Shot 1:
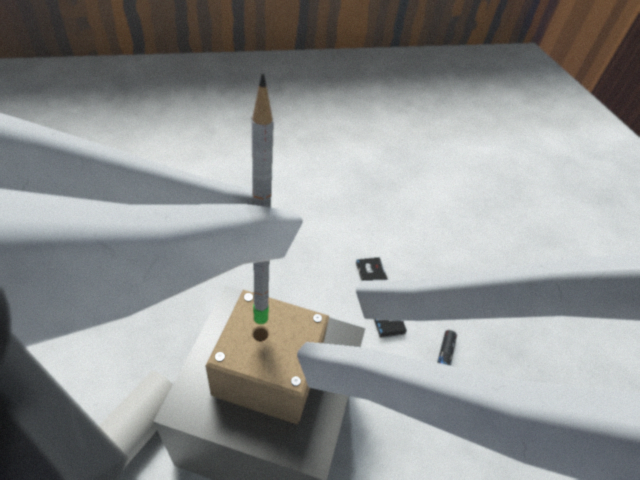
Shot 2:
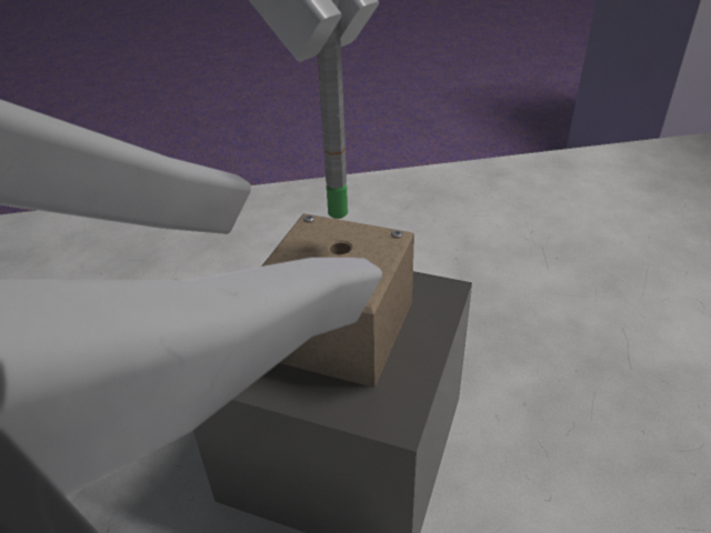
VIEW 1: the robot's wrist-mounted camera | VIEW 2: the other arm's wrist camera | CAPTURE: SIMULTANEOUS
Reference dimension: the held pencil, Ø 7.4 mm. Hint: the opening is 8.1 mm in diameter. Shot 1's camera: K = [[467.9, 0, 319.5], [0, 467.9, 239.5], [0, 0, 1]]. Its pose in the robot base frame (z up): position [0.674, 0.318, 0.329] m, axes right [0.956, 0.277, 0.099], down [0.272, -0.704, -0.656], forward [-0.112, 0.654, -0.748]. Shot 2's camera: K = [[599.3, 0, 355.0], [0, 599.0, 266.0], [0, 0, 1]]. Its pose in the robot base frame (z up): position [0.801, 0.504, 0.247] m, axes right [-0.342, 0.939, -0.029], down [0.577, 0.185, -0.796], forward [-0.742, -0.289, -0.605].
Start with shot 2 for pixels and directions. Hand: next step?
It's lined up and straight, so guide it straight in.
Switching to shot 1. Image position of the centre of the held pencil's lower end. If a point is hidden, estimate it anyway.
(260, 319)
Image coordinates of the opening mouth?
(260, 334)
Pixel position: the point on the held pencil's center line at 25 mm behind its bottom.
(261, 289)
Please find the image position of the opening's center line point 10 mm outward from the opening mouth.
(260, 323)
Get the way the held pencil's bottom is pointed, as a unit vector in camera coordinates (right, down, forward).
[-0.10, 0.66, 0.75]
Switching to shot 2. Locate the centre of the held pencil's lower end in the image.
(338, 215)
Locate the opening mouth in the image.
(340, 247)
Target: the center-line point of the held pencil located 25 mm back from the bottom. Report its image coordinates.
(334, 152)
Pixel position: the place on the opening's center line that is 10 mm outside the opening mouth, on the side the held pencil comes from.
(338, 225)
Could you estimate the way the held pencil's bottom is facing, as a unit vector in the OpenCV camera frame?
[0.03, 0.80, 0.61]
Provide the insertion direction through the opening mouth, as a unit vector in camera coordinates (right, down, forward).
[0.03, 0.80, 0.61]
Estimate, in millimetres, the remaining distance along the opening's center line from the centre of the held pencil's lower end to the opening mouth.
14.4 mm
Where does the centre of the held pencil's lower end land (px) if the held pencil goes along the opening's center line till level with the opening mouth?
(339, 247)
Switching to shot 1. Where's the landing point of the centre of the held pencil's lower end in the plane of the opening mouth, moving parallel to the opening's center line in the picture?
(260, 334)
